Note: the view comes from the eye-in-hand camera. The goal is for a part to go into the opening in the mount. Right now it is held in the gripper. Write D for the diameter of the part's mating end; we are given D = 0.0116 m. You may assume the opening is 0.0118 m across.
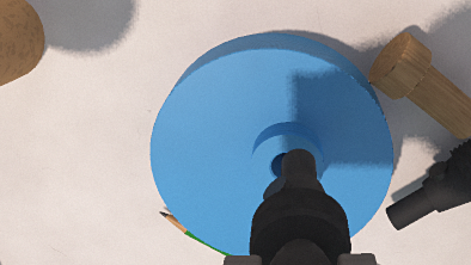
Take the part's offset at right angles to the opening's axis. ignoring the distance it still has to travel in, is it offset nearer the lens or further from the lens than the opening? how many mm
nearer the lens, 7.8 mm
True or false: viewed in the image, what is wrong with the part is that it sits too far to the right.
True
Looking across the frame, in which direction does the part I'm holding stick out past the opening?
To the right.
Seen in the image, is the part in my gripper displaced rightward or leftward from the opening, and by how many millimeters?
Rightward, 3.9 mm
